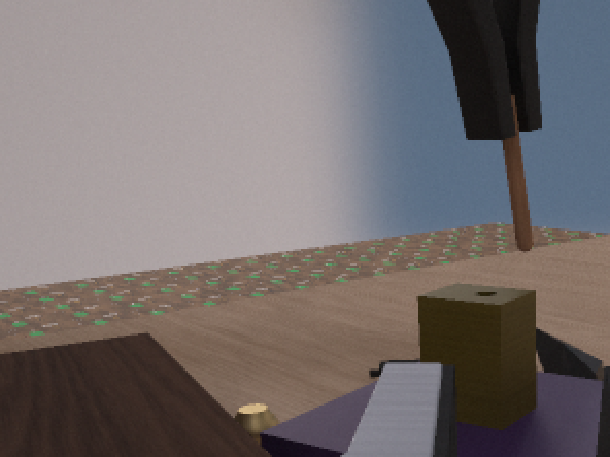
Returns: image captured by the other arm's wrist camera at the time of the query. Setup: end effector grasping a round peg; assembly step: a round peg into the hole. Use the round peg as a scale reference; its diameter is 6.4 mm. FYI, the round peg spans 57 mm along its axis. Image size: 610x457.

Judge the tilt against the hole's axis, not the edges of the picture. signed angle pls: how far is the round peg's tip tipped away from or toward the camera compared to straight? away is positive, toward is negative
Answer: +8°
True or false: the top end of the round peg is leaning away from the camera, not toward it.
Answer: False
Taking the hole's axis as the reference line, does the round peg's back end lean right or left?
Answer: left
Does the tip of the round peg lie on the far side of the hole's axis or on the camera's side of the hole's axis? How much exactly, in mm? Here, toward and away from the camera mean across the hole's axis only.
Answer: Hard to tell from this view: somewhere between 33 mm to the far side and 47 mm to the far side. I'd look again from closer, or from another side.
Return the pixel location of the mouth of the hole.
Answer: x=486, y=294
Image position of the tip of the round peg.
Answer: x=525, y=251
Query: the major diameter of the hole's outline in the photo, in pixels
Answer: 22 px
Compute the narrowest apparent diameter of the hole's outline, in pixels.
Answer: 4 px
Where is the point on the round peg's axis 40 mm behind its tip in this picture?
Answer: x=511, y=143
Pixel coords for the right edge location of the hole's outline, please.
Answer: x=497, y=293
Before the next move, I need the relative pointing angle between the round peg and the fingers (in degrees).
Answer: 0°
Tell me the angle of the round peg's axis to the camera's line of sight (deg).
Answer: 74°
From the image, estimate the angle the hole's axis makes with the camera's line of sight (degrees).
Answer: 78°
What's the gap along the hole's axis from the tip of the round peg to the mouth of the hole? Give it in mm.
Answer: 7 mm
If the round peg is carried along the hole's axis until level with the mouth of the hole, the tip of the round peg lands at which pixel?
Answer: x=526, y=269
